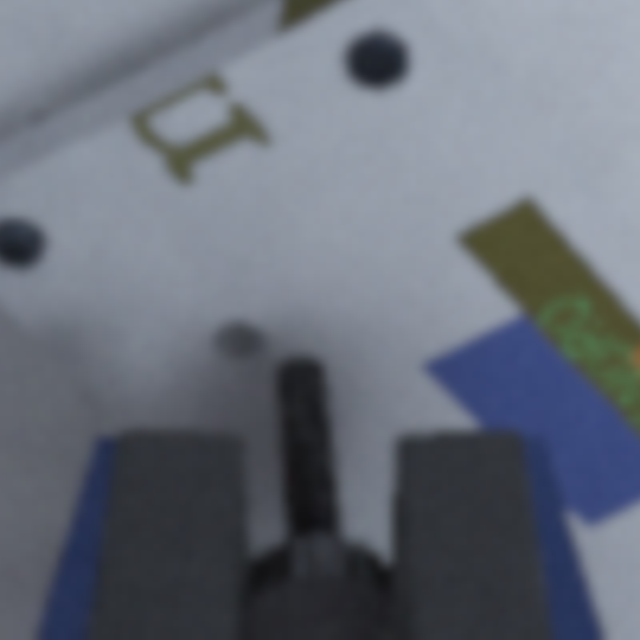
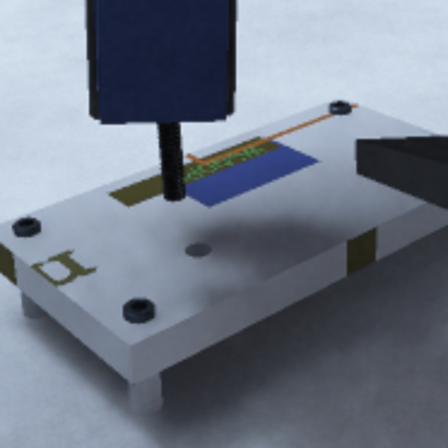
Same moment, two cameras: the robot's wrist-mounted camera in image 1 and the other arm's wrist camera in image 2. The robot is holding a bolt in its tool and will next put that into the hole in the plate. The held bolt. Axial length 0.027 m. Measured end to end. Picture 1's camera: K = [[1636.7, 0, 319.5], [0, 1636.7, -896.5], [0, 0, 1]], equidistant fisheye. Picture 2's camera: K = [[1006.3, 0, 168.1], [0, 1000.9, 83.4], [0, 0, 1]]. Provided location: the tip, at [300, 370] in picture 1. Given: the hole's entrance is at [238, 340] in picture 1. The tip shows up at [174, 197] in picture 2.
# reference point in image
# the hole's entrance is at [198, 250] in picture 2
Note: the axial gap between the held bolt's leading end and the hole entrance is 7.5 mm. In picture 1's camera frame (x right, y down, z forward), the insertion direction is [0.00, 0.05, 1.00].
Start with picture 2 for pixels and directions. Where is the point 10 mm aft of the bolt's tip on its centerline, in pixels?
[169, 141]

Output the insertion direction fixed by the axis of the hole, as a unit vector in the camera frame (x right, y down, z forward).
[0.05, 0.93, 0.36]

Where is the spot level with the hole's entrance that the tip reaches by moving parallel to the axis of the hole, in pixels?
[177, 236]

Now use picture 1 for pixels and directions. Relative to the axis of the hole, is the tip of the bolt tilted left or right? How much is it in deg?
Left, 2.8 degrees

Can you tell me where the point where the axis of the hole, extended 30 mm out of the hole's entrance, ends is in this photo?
[222, 601]

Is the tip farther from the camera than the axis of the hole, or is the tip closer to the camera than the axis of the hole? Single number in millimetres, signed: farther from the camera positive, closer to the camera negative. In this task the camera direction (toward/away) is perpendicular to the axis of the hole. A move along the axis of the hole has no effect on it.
-3.4

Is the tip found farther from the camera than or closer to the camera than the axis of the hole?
Closer

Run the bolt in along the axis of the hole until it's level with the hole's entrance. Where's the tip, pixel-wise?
[301, 313]

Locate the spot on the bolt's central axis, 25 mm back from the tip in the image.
[318, 594]

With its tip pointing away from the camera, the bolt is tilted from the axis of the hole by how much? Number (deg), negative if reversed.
1.6

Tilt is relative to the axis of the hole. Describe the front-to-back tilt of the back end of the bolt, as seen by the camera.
Leaning toward the camera

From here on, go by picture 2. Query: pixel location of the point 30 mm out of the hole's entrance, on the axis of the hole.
[189, 80]

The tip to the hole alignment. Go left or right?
Right

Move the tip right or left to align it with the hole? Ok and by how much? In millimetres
Right, 3.4 mm
